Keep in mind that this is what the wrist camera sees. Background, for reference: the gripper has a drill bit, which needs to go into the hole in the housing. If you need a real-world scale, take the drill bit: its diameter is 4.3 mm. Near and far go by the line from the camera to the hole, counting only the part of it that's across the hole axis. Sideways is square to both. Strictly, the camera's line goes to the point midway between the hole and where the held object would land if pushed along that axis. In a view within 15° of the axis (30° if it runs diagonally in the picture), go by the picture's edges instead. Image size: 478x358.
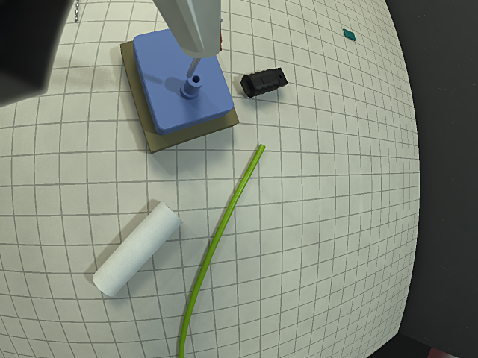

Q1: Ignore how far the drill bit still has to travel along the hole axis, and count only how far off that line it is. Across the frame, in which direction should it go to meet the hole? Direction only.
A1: right
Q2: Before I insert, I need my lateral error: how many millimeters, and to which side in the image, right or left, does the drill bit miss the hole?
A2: 6 mm, left
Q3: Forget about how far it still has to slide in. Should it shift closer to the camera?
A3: No
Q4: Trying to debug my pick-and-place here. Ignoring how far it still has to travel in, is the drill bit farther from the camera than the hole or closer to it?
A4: Closer
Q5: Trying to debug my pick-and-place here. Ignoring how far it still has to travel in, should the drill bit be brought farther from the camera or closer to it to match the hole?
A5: Farther
